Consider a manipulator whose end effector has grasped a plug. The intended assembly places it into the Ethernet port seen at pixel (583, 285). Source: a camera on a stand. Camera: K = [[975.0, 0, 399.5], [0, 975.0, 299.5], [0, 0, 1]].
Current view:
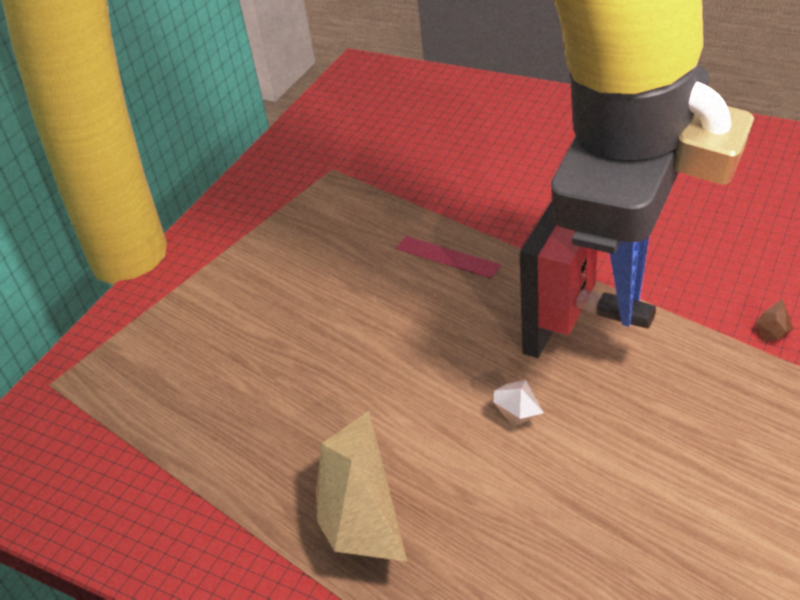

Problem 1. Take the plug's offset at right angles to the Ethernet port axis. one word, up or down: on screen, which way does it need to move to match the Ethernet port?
up
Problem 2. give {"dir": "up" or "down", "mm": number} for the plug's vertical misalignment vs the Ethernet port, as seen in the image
{"dir": "down", "mm": 8.5}
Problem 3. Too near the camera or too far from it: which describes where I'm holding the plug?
Too near the camera.
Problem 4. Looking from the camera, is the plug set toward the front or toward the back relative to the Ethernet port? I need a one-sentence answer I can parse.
It is set toward the front.
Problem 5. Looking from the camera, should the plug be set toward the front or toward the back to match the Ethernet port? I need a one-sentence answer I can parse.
It should be set toward the back.
